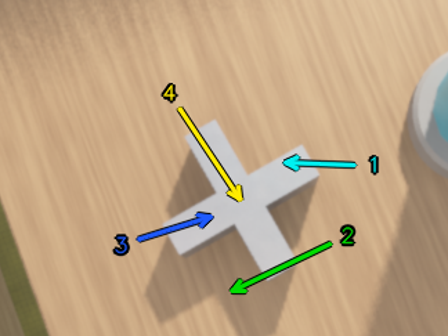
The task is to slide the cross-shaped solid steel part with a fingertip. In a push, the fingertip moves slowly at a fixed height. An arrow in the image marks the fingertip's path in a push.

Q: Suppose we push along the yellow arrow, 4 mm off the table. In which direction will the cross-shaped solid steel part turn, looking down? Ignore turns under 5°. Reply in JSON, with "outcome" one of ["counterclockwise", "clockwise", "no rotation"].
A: {"outcome": "no rotation"}
